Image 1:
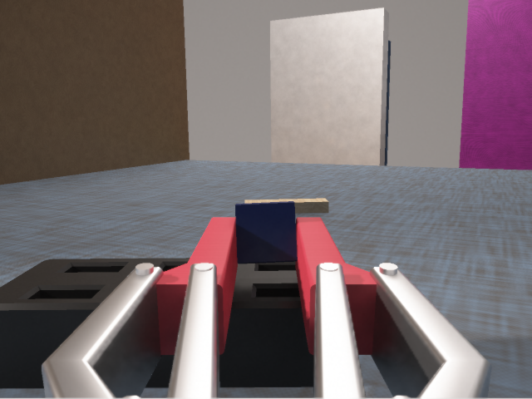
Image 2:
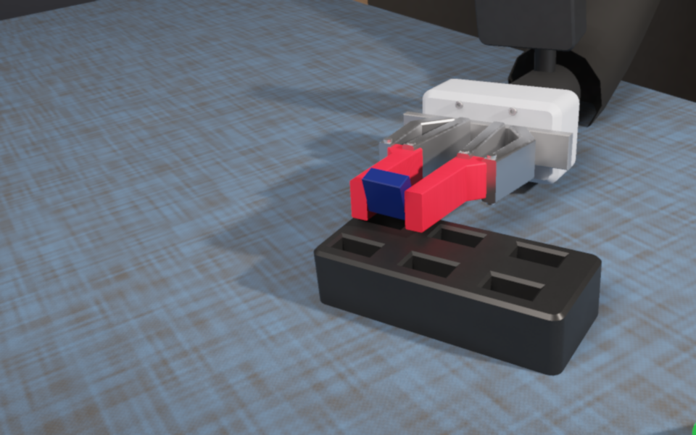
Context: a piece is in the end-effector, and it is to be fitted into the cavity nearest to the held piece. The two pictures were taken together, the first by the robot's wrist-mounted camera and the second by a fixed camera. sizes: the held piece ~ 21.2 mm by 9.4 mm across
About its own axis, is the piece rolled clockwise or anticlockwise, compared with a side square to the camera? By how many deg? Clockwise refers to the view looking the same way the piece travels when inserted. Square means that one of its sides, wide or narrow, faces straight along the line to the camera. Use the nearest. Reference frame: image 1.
0 deg
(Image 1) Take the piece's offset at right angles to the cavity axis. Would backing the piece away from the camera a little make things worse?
Yes
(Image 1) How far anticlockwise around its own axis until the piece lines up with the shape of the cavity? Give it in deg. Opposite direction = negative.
-1
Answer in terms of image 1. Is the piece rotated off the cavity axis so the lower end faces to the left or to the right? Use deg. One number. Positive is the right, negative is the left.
2
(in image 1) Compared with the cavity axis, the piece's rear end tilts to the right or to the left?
Left
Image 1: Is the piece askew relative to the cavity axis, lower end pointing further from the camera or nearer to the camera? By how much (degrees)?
14 deg nearer
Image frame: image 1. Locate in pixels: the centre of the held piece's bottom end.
(267, 262)
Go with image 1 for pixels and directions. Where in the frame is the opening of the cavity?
(287, 289)
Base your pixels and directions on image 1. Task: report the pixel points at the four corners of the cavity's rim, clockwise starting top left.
(256, 284), (318, 284), (321, 295), (255, 295)
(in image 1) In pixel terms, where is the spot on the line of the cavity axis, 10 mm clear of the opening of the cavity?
(287, 262)
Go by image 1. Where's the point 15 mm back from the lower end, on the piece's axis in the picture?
(265, 220)
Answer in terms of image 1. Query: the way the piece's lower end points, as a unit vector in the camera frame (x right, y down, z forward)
[0.04, 1.00, -0.08]
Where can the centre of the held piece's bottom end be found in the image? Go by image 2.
(392, 210)
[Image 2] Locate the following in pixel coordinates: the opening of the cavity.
(386, 218)
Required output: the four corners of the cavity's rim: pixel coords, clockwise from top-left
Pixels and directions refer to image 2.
(361, 219), (372, 209), (410, 218), (399, 228)
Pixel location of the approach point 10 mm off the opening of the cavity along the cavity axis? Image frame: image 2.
(384, 201)
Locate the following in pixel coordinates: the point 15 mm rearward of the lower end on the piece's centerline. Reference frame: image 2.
(387, 187)
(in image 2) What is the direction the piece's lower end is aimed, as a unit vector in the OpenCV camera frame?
[0.20, 0.74, 0.65]
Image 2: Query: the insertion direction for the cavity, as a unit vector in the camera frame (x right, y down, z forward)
[0.09, 0.87, 0.48]
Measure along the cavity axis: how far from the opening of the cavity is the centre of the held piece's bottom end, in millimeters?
9 mm
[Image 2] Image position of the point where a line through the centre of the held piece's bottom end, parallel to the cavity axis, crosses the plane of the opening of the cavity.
(393, 225)
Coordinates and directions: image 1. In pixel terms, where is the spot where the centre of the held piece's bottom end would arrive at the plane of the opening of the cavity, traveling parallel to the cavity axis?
(267, 285)
